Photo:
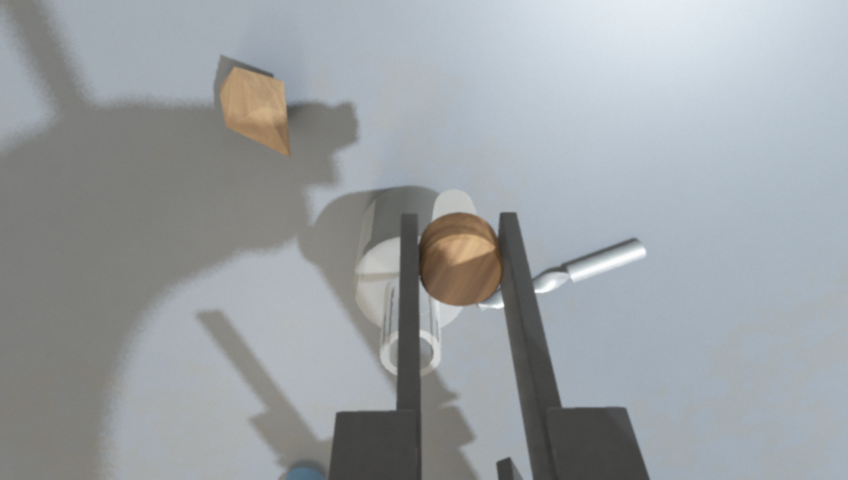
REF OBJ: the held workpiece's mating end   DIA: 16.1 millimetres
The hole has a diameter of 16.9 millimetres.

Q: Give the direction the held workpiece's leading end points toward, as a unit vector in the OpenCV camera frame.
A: [-0.01, -0.49, 0.87]
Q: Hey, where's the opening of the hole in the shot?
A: [410, 353]
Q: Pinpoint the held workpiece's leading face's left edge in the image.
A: [434, 207]
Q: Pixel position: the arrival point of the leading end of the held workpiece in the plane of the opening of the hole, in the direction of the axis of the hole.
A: [453, 206]
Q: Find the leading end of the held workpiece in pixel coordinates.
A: [453, 206]
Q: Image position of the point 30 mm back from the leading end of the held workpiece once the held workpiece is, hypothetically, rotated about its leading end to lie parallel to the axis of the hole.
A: [459, 252]
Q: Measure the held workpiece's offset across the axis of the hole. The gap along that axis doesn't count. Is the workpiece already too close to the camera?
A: Yes
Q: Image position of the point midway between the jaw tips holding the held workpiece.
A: [458, 237]
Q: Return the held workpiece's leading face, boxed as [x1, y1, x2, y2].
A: [434, 189, 472, 223]
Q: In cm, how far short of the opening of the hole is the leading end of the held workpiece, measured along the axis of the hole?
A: 0.0 cm
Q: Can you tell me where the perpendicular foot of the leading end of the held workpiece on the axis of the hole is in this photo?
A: [410, 354]
